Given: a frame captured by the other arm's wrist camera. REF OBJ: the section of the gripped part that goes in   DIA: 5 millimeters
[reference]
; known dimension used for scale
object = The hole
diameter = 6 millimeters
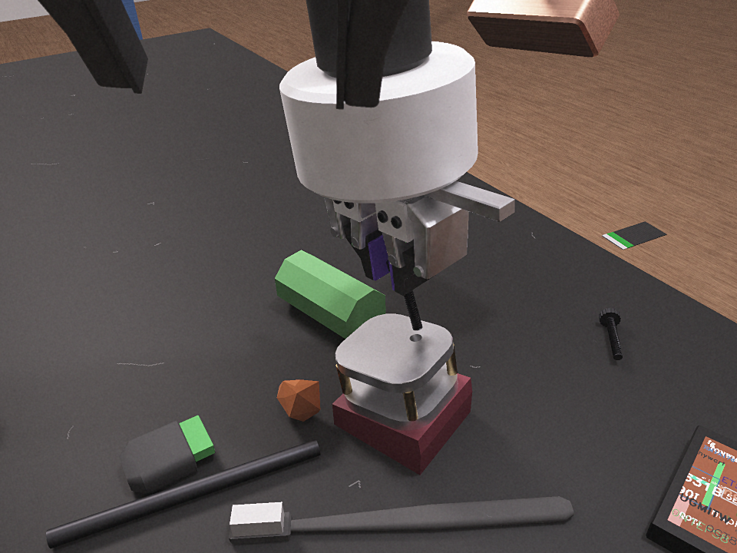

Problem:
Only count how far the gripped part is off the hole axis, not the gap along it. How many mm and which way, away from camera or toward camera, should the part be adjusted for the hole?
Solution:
1 mm toward the camera.
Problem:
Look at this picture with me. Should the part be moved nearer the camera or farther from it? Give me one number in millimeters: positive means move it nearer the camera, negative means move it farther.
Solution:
+1 mm
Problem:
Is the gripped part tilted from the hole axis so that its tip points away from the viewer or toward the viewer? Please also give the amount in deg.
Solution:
8° toward
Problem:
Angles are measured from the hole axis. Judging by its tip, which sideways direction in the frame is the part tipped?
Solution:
Right
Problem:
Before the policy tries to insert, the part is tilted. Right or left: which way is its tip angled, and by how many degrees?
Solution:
Right, 6 degrees
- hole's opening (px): [415, 337]
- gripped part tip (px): [417, 328]
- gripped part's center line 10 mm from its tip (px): [412, 309]
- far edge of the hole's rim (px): [415, 334]
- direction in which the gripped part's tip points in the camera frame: [0.26, 0.90, 0.35]
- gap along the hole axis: 4 mm
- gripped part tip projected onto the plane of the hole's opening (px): [419, 335]
